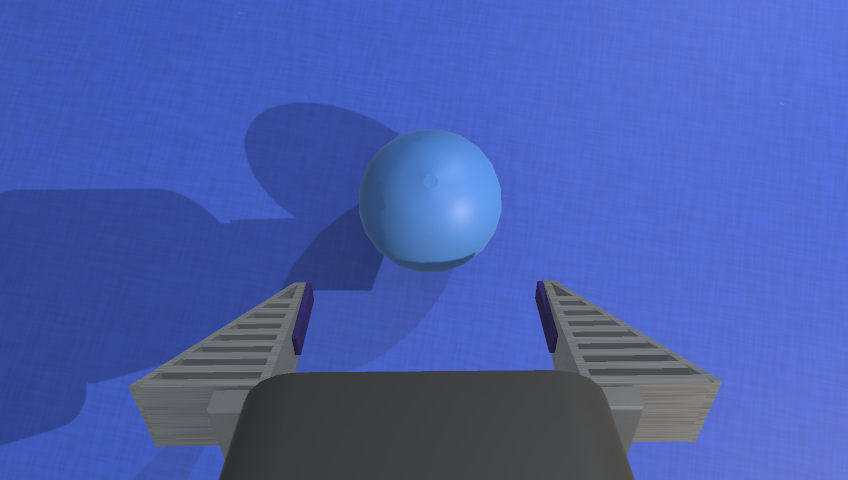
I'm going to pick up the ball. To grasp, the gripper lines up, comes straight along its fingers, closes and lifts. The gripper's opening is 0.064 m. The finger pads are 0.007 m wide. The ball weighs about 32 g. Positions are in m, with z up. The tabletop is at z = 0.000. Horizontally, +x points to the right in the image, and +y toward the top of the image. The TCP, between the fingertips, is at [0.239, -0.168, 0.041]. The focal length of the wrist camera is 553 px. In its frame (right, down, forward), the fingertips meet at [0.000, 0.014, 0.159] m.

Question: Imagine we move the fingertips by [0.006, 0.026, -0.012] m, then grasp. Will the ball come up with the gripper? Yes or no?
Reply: Yes

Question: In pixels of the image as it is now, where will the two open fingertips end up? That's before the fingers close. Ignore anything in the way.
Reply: [341, 213] and [544, 211]

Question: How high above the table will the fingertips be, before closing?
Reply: 0.029 m

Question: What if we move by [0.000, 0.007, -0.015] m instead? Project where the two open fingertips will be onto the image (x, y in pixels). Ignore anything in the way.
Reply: [323, 273] and [525, 271]

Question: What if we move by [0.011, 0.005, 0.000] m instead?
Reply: [350, 274] and [572, 272]

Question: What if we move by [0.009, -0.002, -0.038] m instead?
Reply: [358, 306] and [539, 304]

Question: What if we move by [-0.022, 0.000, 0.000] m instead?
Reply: [236, 291] and [458, 289]

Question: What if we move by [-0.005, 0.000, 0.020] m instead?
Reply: [276, 284] and [530, 281]
